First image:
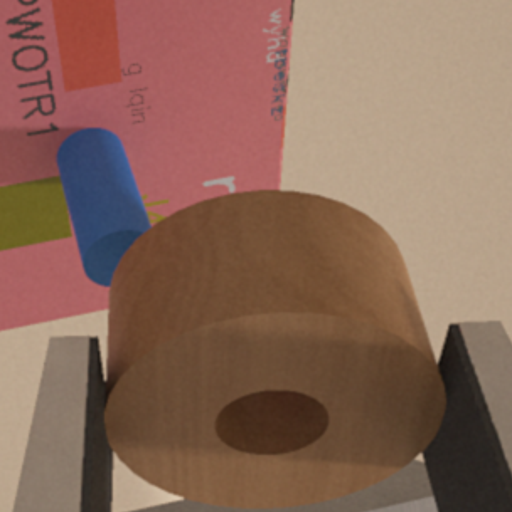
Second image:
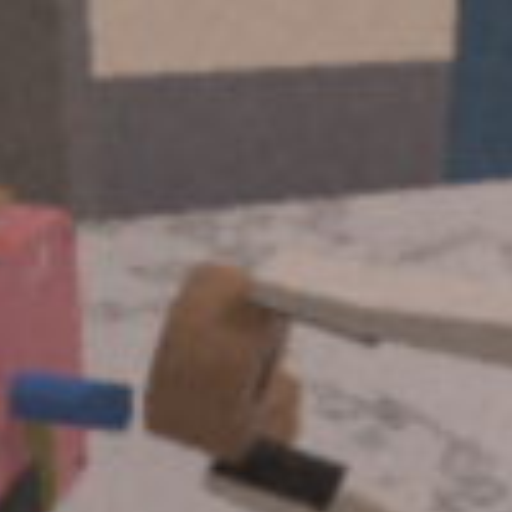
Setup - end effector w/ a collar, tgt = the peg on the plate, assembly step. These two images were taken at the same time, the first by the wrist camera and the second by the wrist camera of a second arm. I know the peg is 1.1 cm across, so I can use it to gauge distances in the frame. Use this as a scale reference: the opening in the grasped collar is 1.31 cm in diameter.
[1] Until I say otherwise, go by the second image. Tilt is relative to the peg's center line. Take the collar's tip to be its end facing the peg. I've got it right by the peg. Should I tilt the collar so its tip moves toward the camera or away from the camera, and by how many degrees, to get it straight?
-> Tip away from the camera, 5°
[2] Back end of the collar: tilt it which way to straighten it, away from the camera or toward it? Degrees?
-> Toward the camera, 5°
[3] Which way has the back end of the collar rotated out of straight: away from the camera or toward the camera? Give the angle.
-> Away from the camera, 5°
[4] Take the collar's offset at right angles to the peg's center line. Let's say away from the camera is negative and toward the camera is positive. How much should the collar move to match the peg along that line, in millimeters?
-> -6 mm
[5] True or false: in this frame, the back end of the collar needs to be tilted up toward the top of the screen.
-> True
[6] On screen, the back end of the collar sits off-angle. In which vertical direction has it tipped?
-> Down
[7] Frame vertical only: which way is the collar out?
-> Toward the top
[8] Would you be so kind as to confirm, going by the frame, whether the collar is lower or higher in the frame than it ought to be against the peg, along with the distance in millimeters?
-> Higher, 14 mm
